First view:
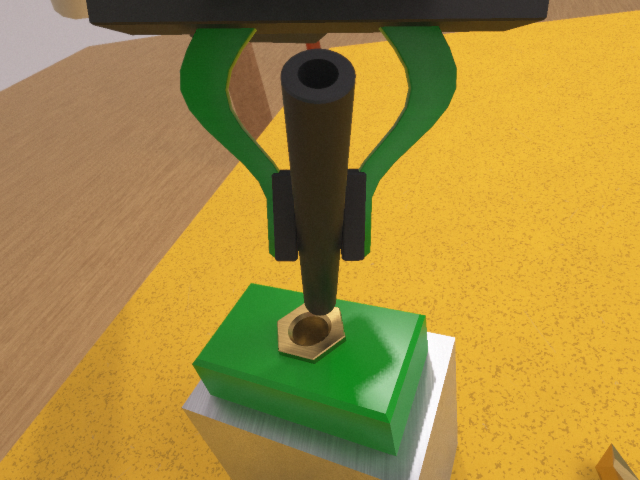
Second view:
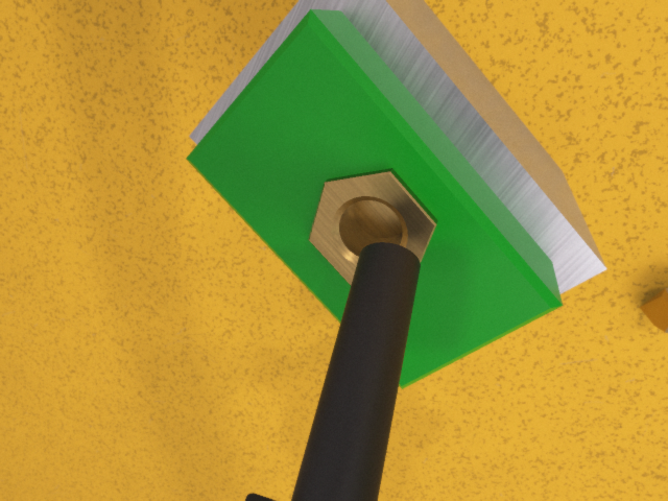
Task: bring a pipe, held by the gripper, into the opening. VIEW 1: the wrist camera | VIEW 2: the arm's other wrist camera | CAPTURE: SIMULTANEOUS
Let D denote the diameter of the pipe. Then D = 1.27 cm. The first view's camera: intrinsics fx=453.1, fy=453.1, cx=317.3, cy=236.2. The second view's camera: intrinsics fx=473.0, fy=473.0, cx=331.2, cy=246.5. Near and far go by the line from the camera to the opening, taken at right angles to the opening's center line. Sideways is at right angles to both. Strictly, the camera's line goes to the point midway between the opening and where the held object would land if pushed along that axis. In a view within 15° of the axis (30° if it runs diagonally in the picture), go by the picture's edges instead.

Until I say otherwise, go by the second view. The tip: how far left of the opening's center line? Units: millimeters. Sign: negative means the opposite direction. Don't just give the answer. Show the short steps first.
Tip at (389, 261), opening at (368, 233)
Gap along the axis ≈ 12.5 mm
Pushed straight in, it lands at (399, 237)
Its miss has a component of 29.7 px right
Scale that way ≈ 4.36 px/mm
Offset = 29.7 / 4.36 = 6.8 mm
=> -6.8

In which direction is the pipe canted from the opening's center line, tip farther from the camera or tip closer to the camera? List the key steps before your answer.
Tip at (389, 261)
30 mm back along its center line: (356, 403)
If it were straight, that would be at (352, 349)
The difference has a component of 59.6 px farther from the camera
At about 4.7 px/mm, that's 59.6 / 4.7 = 12.7 mm
Its tail end leans asin(12.7 / 30) = 25° that way, so its tip points closer to the camera
=> Closer
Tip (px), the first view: (320, 300)
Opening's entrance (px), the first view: (309, 328)
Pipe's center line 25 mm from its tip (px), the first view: (319, 276)
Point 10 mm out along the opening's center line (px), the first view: (304, 311)
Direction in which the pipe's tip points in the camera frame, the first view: [0.01, 0.45, 0.89]
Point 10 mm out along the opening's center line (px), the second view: (358, 251)
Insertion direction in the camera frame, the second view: [0.29, -0.41, 0.86]
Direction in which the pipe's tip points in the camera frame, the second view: [0.25, -0.78, 0.57]
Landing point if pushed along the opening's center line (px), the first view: (326, 321)

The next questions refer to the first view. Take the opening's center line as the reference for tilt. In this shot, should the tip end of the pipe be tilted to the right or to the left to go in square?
It should be tilted to the right.
